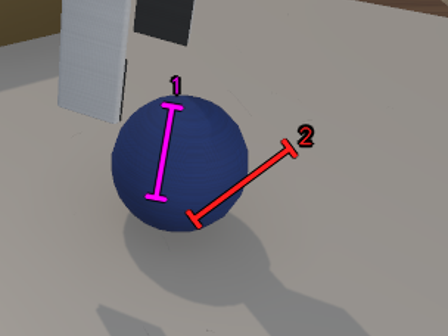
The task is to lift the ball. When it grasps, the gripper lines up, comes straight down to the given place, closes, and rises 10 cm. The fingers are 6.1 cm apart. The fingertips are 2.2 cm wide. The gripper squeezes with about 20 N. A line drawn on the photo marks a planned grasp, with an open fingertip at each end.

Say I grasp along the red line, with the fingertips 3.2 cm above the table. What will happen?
A finger catches its edge, and pushes it aside.
